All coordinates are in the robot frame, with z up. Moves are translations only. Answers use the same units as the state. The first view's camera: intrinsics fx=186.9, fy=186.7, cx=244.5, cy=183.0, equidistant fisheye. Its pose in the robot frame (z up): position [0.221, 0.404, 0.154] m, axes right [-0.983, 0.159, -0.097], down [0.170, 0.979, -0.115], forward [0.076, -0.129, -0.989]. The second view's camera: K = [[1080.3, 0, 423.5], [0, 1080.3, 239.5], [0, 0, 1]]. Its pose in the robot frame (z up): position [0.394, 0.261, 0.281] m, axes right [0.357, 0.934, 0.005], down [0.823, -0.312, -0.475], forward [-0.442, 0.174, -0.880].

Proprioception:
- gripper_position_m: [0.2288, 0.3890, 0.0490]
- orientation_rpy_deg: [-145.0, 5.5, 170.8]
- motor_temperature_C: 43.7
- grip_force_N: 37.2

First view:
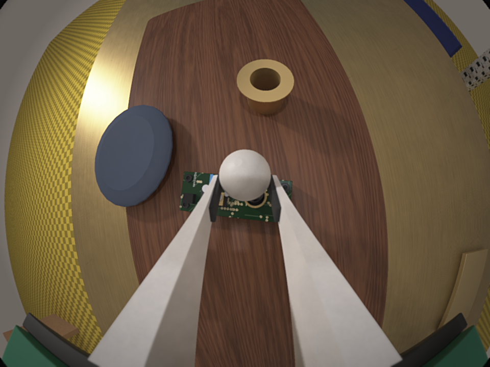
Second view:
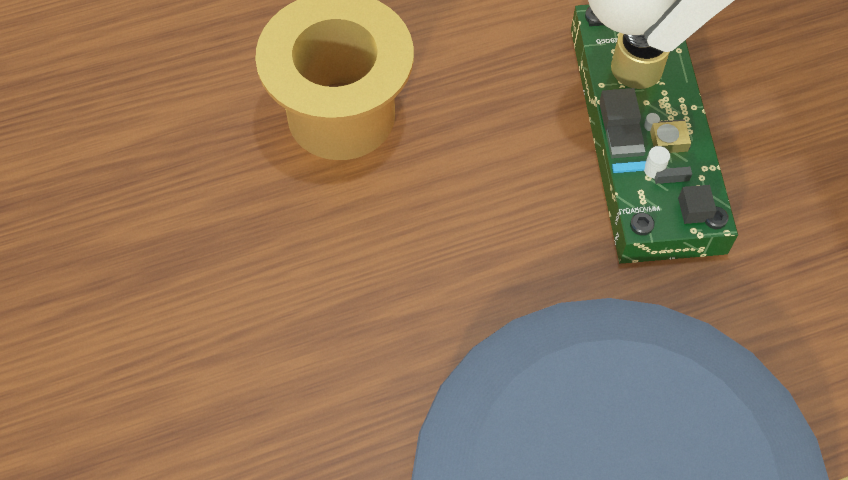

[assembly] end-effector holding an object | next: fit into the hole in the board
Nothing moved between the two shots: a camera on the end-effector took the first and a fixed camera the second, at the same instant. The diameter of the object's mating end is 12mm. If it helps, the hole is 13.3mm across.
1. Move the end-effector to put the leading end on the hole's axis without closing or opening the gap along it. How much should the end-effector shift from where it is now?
[0.0003, 0.0012, 0.0000]
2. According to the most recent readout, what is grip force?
37.2 N
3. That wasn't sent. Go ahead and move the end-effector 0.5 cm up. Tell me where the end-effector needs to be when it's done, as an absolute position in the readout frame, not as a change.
[0.2288, 0.3890, 0.0540]
